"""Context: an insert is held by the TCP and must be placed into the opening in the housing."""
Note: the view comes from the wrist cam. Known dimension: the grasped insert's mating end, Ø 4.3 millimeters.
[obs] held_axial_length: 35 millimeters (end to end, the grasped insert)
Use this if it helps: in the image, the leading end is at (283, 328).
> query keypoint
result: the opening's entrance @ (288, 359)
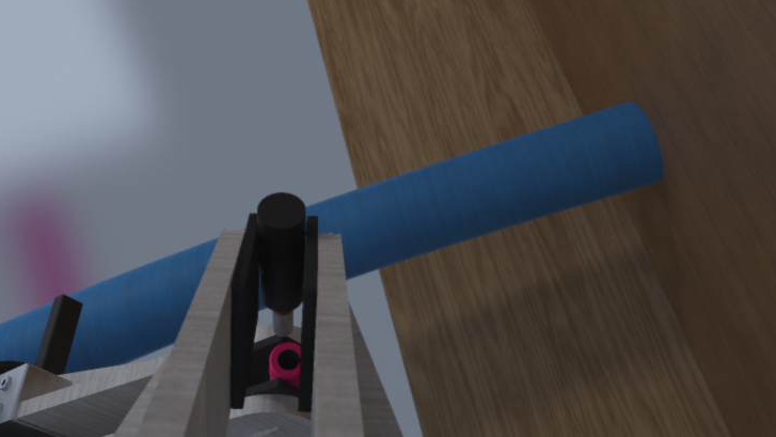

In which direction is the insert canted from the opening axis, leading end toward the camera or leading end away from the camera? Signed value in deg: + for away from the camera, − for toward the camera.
-6.3

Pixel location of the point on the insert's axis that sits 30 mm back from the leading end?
(281, 230)

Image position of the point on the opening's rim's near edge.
(288, 370)

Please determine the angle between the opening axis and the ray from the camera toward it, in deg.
25.1°

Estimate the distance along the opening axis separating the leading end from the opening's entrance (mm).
13 mm

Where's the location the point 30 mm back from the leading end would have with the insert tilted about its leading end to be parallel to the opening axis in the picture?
(283, 245)

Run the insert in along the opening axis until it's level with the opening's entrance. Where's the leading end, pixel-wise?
(283, 356)

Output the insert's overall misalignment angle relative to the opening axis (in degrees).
6.3°
